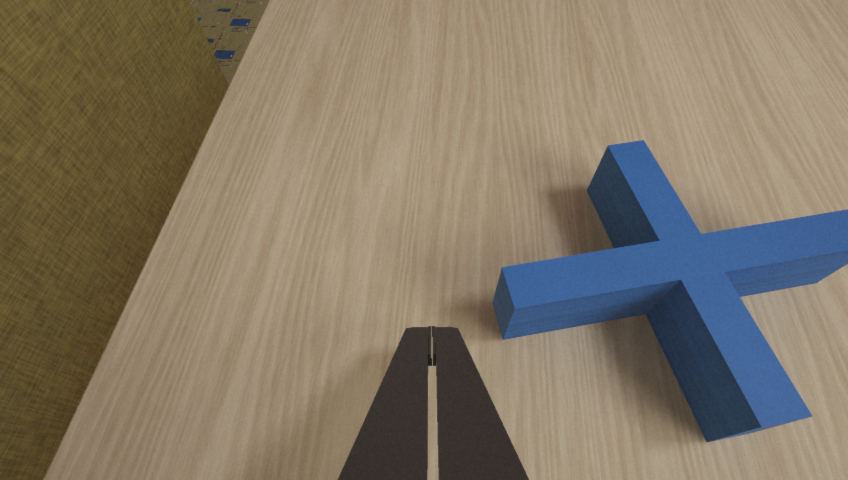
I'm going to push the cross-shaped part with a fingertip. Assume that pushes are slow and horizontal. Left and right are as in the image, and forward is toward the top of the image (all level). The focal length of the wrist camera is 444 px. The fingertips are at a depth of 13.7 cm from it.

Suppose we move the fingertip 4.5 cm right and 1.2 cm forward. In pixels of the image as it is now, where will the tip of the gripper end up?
(572, 295)

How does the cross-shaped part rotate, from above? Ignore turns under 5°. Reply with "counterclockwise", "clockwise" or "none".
none
